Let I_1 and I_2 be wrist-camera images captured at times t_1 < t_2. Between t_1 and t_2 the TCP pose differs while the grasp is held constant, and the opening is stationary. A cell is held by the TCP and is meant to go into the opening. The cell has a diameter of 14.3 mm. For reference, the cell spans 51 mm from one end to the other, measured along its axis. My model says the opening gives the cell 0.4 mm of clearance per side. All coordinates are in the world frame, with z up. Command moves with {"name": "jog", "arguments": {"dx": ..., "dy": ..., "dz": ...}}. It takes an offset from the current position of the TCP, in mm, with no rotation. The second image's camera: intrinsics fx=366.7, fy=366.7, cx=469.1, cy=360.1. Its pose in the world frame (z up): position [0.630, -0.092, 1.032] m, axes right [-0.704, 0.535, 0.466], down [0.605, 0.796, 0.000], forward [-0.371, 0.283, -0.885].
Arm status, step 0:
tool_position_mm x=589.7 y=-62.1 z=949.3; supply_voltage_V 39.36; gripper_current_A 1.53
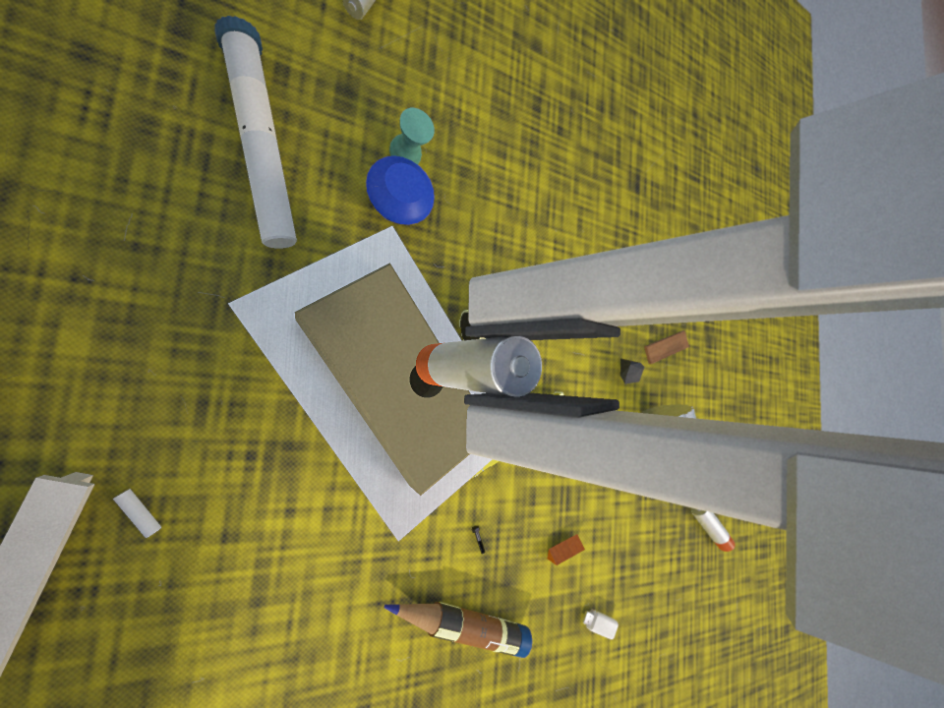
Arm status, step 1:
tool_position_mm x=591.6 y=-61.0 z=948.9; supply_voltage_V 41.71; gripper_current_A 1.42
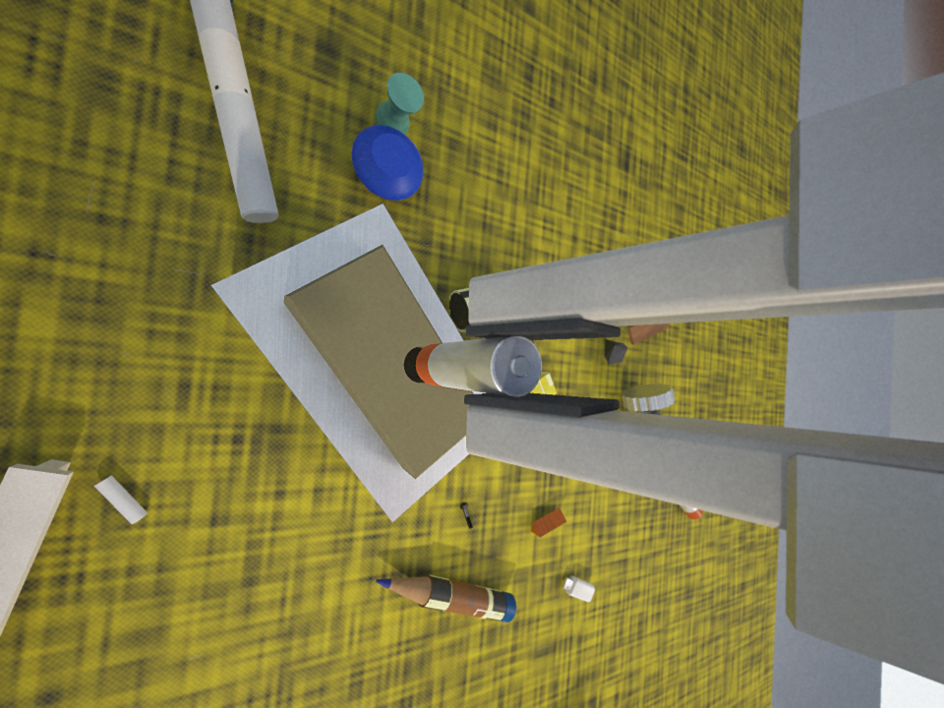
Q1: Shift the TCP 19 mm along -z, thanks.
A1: {"name": "jog", "arguments": {"dx": 0.0, "dy": 0.0, "dz": -19.0}}

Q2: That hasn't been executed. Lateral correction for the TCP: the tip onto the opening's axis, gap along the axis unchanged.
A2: {"name": "jog", "arguments": {"dx": -2.8, "dy": 2.7, "dz": 0.0}}

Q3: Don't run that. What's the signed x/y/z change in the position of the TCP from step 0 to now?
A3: x=1.9 y=1.1 z=-0.4
